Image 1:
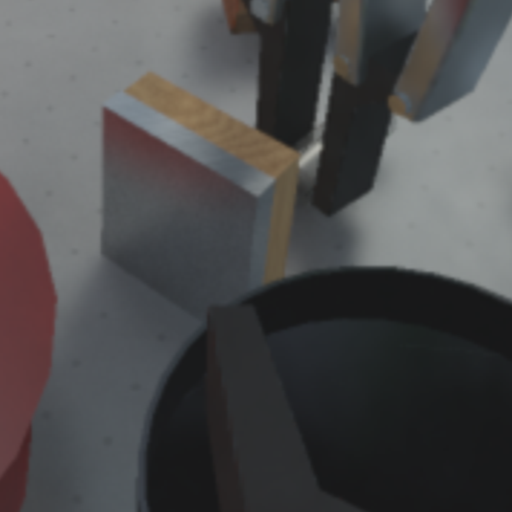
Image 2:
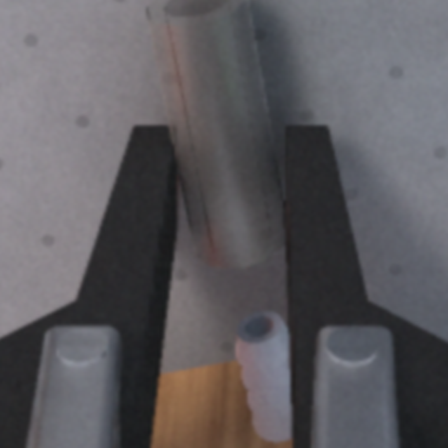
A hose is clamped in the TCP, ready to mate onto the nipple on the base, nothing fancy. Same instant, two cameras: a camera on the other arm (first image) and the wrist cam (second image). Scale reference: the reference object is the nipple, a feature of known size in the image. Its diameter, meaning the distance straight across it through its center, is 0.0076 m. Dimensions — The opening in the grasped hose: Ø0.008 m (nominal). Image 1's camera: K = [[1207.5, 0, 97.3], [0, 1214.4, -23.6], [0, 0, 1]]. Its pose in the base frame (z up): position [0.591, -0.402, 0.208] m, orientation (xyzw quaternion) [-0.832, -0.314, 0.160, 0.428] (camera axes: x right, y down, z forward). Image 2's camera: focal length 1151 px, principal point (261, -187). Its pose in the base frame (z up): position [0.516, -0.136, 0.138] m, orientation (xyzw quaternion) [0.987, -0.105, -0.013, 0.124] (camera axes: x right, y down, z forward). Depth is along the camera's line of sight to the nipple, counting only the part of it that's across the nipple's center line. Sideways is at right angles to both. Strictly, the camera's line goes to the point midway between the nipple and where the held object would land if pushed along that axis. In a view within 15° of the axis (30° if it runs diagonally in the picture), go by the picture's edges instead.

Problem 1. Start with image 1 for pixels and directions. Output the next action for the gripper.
Swing the hose's back end 3° toward the top of the picture, pivoting on its leading end. Shift the hose 1.7 mm toward the top of the picture and 3.9 mm toward the viewer. Then push it straight on.
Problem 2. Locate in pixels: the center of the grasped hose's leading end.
(292, 183)
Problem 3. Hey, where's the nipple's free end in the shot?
(269, 194)
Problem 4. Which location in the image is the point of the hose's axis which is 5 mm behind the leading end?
(305, 172)
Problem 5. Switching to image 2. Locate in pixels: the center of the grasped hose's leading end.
(241, 239)
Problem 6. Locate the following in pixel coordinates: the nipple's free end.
(259, 326)
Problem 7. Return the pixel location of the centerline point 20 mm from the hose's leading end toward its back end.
(215, 100)
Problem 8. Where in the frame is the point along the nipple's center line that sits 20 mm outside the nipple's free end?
(225, 190)
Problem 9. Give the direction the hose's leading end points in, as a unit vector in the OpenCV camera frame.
[0.16, 0.96, 0.24]
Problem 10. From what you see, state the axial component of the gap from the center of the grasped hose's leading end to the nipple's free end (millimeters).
10.0
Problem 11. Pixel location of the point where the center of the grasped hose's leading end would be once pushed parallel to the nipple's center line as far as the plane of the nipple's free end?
(258, 305)
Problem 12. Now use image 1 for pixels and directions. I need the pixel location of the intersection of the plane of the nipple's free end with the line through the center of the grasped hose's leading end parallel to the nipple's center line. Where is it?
(267, 207)
